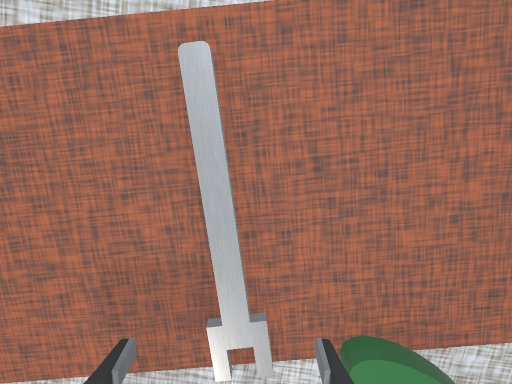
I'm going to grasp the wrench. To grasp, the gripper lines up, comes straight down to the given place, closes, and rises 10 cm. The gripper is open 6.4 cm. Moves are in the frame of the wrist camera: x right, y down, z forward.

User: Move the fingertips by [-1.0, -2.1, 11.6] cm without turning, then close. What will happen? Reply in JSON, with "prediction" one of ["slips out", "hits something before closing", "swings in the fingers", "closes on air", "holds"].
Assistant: {"prediction": "holds"}

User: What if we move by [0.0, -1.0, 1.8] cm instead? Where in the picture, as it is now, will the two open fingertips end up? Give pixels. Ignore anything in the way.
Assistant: [150, 301] and [307, 302]

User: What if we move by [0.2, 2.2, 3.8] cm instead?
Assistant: [168, 358] and [307, 358]

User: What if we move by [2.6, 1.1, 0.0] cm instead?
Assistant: [209, 374] and [388, 375]

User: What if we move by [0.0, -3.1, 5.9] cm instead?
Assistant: [173, 238] and [296, 238]

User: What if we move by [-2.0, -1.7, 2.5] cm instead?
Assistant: [109, 280] and [259, 281]

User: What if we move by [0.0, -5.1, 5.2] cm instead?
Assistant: [170, 199] and [298, 199]

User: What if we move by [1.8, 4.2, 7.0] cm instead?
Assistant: [210, 368] and [327, 368]
